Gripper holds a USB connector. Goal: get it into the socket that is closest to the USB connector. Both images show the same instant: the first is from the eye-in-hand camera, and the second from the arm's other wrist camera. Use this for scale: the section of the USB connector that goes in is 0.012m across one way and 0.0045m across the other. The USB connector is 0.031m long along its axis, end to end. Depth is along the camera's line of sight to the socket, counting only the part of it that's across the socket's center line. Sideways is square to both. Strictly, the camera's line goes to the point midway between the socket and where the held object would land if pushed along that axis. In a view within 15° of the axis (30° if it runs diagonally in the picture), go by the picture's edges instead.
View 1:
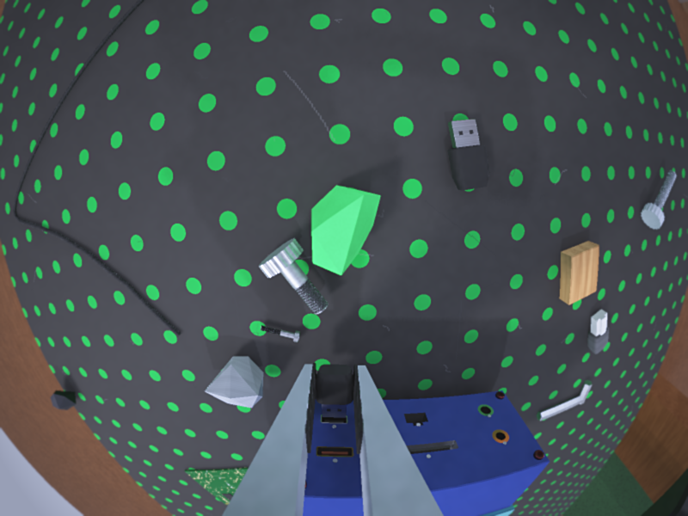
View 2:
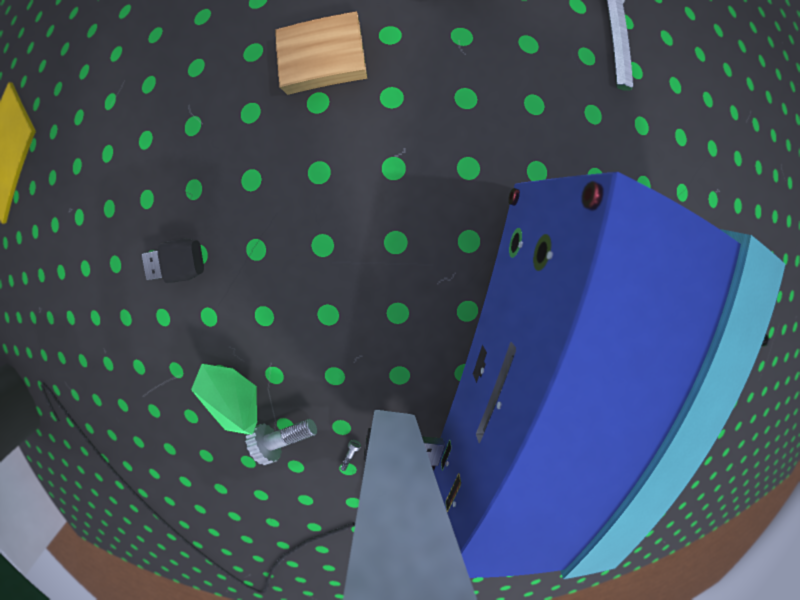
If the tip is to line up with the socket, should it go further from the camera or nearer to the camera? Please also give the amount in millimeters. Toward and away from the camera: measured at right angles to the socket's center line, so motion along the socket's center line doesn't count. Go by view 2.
1.4 mm nearer
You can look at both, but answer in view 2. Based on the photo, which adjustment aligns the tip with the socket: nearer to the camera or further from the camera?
Nearer
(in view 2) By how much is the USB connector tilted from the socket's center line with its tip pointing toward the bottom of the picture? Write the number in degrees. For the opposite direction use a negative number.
-2
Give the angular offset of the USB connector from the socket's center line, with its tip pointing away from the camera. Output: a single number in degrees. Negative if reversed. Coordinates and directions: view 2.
-1
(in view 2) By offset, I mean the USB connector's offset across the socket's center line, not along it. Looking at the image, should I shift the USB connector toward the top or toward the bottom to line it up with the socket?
Shift it toward the bottom of the image.
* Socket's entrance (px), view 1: (334, 419)
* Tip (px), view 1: (334, 414)
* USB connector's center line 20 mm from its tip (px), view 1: (334, 386)
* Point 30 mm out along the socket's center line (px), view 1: (338, 375)
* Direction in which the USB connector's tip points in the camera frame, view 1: [-0.03, 0.95, 0.30]
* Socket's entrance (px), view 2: (446, 455)
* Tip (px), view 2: (441, 452)
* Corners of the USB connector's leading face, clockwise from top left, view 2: (443, 438), (445, 445), (438, 466), (437, 458)
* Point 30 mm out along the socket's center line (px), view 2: (372, 444)
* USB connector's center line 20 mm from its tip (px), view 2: (392, 447)
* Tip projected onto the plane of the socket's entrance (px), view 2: (445, 452)
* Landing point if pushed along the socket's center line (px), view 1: (333, 416)
